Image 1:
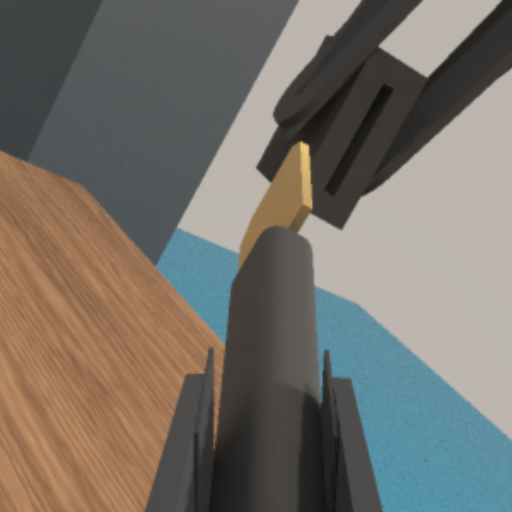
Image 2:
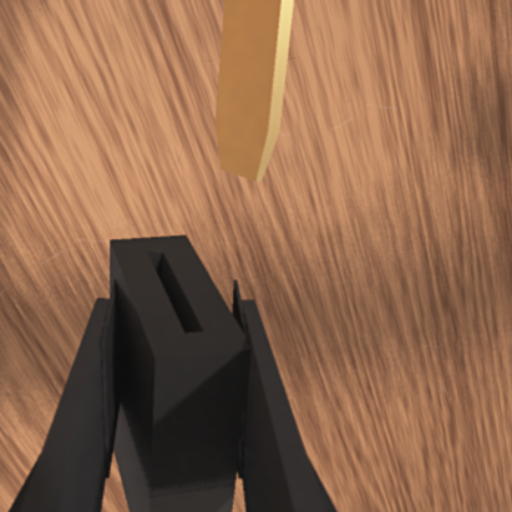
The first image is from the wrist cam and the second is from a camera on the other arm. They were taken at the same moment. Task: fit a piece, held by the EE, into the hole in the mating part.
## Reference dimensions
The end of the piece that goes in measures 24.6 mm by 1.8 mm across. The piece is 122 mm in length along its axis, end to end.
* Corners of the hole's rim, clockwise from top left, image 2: (147, 251), (163, 250), (203, 331), (184, 333)
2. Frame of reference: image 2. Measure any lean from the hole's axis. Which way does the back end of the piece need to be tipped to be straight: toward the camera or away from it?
The back end needs to be tipped toward the camera.
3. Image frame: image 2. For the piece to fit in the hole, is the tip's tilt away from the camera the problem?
No
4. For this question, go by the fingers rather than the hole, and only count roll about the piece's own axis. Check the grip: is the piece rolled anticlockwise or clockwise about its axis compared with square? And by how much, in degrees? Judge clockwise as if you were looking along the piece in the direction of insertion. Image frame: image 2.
Clockwise, 28°
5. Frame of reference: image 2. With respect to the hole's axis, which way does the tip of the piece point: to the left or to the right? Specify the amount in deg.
0°
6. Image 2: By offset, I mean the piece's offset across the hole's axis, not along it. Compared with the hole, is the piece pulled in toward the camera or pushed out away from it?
Pushed out
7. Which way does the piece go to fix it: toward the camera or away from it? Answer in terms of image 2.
Toward the camera, 19.5 mm.
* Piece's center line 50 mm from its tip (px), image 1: (270, 290)
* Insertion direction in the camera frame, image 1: [-0.18, -0.42, 0.89]
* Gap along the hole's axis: 11.6 mm
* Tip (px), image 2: (239, 175)
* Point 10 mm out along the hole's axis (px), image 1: (370, 147)
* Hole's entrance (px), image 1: (358, 141)
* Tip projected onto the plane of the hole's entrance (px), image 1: (263, 173)
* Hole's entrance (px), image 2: (172, 288)
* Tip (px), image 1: (273, 183)
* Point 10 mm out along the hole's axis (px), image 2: (175, 229)
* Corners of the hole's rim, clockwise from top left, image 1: (383, 82), (394, 89), (333, 197), (323, 191)
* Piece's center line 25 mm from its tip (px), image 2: (254, 14)
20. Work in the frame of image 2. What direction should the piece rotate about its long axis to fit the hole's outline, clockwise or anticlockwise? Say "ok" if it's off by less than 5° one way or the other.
ok
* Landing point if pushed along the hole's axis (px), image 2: (233, 238)
